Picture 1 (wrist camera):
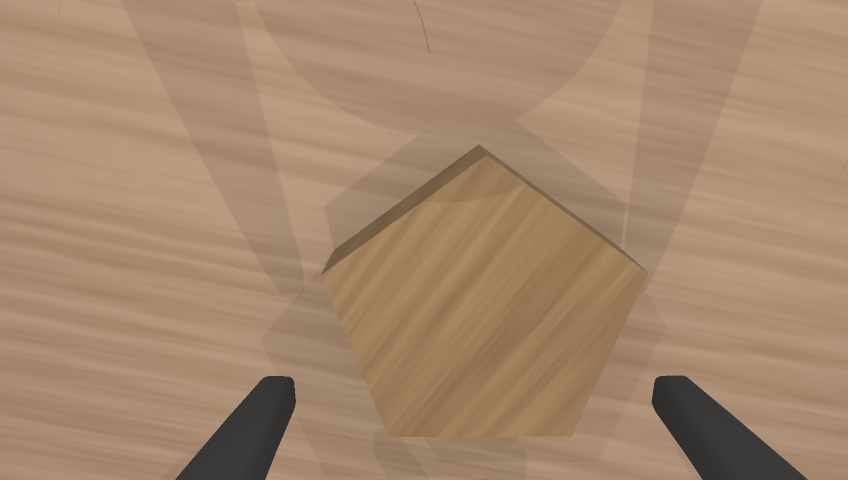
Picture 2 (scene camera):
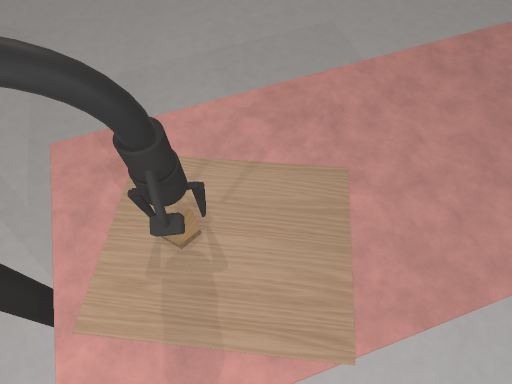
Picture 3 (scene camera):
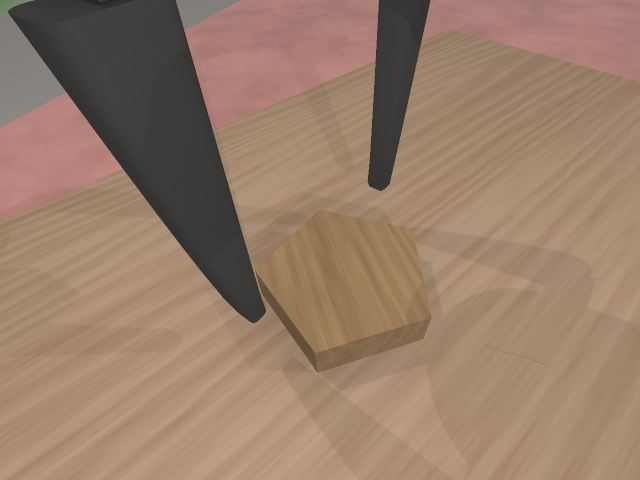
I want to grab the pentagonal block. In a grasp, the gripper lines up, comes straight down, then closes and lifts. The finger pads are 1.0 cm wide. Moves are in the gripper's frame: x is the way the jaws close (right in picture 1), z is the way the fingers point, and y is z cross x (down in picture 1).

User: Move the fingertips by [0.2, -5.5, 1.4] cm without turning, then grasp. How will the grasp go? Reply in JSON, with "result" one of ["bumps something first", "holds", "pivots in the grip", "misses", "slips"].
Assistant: {"result": "slips"}

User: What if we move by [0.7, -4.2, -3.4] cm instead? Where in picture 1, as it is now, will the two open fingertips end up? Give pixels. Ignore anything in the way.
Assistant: [262, 269] and [839, 267]

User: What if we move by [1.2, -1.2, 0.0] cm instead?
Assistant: [345, 345] and [715, 344]

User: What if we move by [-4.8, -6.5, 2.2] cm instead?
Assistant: [85, 91] and [438, 88]

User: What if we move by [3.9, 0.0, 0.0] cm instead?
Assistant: [465, 391] and [825, 391]

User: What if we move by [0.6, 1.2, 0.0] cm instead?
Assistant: [323, 435] and [671, 435]
